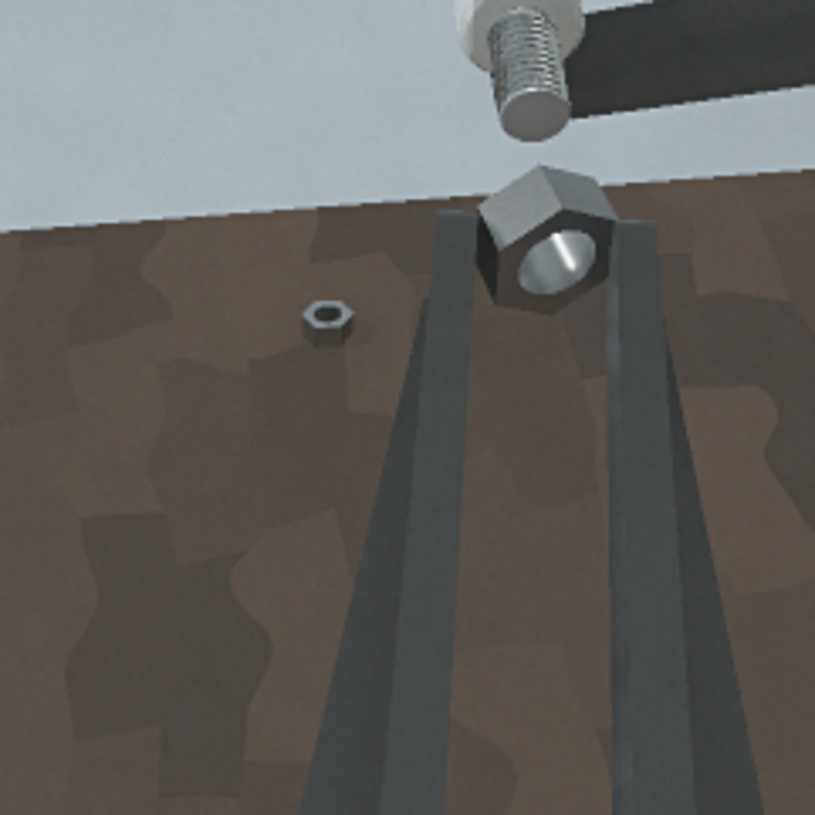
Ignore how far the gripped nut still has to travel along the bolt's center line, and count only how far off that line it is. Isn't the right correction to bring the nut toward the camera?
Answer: Yes
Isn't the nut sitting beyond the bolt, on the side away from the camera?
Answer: Yes
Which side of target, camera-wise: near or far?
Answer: Far.
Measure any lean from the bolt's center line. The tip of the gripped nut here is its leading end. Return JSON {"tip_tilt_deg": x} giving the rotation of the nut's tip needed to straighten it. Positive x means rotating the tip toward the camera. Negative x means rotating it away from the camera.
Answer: {"tip_tilt_deg": -3}
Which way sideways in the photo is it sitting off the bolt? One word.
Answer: left
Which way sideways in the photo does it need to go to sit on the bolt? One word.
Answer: right
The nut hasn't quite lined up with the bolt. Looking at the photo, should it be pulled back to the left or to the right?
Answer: It should be pulled back to the right.
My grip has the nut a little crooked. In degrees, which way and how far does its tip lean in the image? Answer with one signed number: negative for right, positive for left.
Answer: 15°
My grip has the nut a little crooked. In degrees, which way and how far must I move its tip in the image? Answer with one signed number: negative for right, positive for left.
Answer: -15°
